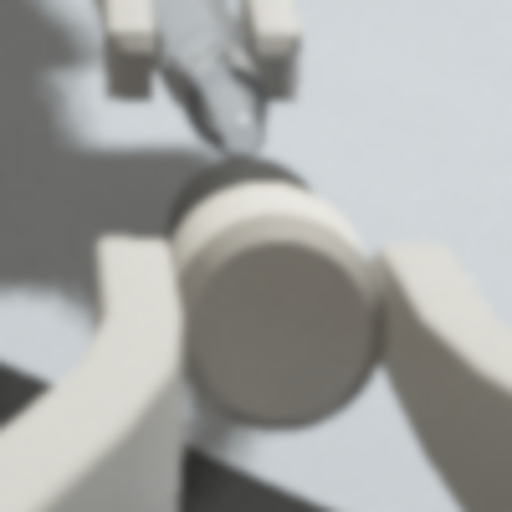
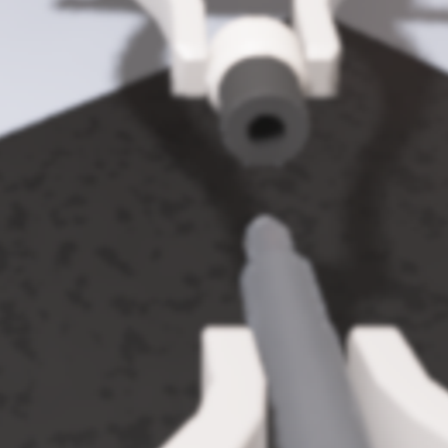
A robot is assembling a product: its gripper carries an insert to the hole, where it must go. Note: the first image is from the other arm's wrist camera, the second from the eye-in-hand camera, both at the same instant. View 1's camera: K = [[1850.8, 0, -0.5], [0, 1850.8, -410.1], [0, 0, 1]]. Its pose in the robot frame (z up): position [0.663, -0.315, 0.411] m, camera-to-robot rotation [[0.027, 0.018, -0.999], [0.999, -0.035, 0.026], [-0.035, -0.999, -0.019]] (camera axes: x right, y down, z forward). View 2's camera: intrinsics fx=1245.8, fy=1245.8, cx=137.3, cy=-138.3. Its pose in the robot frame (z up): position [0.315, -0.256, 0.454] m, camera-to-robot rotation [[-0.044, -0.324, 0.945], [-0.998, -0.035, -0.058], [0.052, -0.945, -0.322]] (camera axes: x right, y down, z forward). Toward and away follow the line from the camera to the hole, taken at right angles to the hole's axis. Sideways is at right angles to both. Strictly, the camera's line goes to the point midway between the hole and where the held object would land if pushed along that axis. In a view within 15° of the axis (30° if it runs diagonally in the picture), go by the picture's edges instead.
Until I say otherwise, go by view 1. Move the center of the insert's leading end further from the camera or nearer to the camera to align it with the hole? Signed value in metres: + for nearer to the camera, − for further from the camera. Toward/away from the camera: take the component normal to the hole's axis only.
0.000

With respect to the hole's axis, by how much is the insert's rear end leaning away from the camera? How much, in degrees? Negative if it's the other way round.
-3
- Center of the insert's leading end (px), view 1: (243, 139)
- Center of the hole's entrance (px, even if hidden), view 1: (245, 233)
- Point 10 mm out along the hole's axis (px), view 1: (233, 200)
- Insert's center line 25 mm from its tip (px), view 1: (210, 74)
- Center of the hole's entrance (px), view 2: (266, 130)
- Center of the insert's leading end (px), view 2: (264, 227)
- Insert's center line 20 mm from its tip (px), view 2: (286, 321)
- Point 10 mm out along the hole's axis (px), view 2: (272, 166)
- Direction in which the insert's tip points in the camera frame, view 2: [-0.05, -0.33, 0.94]
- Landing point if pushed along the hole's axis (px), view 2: (248, 123)
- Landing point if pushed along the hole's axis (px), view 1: (277, 218)

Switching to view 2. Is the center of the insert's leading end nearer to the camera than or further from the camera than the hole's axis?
Nearer

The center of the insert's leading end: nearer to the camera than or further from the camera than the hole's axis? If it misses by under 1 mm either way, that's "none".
Nearer
